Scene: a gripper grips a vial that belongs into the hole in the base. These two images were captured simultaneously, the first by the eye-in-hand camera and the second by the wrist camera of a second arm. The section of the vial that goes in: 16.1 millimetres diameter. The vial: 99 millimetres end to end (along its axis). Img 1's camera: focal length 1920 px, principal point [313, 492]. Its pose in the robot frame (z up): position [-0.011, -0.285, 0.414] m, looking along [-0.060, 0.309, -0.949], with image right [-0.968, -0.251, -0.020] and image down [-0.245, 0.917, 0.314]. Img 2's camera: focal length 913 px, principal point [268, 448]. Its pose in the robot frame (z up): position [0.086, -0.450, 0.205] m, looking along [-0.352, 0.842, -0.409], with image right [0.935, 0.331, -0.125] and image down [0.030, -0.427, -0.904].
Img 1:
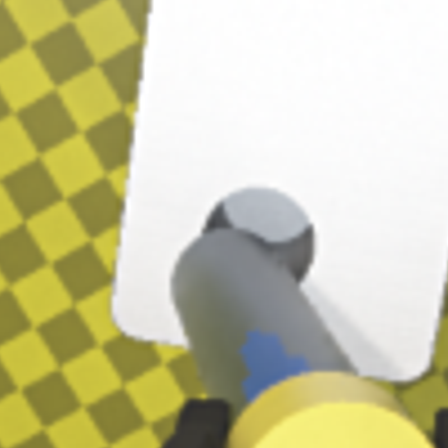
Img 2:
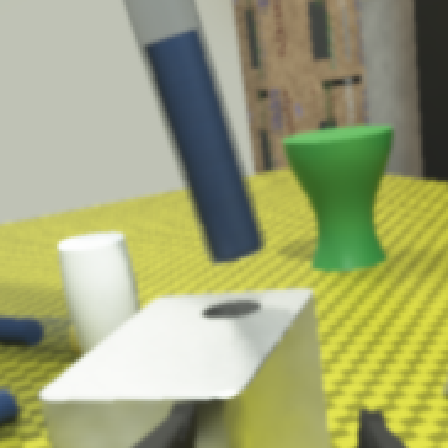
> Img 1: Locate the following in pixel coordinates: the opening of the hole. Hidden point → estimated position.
[258, 243]
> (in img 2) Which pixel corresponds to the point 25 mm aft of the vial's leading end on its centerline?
[209, 160]
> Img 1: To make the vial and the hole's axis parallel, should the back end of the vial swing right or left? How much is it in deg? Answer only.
Left, 9.5°
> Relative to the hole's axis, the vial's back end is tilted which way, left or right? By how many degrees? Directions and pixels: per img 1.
Right, 9.5°
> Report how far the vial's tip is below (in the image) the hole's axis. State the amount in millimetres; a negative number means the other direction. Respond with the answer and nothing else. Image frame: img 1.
3.0
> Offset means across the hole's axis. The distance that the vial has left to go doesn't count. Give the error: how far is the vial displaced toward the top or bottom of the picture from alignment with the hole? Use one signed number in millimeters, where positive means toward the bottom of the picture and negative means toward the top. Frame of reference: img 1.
+3.0 mm
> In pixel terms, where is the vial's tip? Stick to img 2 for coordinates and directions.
[238, 254]
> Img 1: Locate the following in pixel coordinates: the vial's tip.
[227, 284]
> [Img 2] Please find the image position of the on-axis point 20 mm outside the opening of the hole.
[220, 235]
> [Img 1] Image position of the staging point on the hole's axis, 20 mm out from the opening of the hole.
[251, 272]
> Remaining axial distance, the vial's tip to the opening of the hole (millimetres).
13.9 mm
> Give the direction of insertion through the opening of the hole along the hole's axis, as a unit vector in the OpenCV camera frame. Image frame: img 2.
[0.13, 0.90, 0.41]
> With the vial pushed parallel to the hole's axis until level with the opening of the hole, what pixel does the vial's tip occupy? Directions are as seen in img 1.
[233, 263]
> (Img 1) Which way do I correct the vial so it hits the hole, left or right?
right
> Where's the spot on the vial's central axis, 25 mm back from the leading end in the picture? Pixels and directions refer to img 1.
[248, 323]
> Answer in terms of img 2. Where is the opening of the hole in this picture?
[231, 309]
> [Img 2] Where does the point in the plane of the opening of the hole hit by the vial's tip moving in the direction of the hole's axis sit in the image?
[245, 305]
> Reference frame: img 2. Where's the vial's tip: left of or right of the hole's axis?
Right
